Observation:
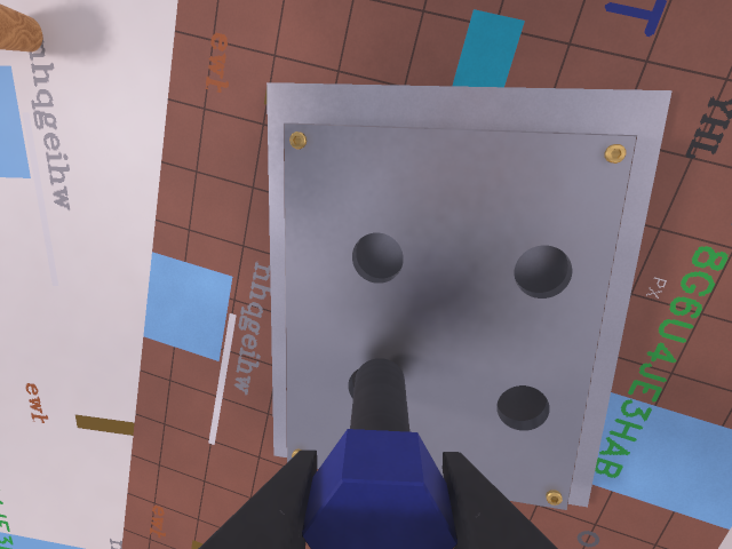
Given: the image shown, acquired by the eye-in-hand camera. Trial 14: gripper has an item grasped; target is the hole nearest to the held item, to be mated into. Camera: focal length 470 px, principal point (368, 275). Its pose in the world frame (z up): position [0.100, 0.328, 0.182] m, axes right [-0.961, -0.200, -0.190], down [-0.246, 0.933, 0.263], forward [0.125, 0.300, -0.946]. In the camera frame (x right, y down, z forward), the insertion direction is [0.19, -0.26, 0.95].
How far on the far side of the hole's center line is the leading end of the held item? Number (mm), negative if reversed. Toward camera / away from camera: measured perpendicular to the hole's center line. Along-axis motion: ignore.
-8

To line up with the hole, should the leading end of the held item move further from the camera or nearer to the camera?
Further

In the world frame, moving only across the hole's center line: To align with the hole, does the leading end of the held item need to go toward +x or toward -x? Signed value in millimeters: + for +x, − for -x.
+2

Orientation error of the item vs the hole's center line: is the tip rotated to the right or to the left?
Left

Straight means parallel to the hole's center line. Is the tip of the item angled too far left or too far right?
Too far left

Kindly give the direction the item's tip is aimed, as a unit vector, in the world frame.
[0.16, 0.03, -0.99]

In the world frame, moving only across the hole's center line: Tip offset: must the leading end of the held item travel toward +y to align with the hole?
Yes

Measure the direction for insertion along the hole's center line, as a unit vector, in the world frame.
[0.00, 0.00, -1.00]

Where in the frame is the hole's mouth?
(371, 388)

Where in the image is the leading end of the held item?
(379, 378)

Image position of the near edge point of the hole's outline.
(378, 368)

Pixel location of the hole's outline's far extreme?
(364, 407)

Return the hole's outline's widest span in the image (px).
48 px

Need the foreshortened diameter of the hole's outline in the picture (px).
42 px

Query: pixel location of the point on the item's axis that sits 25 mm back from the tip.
(379, 417)

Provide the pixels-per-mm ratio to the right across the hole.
2.7

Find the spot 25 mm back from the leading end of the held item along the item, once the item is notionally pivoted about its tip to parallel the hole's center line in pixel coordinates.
(366, 416)

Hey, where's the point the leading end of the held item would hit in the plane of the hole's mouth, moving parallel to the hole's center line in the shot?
(382, 371)

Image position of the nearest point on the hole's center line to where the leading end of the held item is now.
(368, 395)
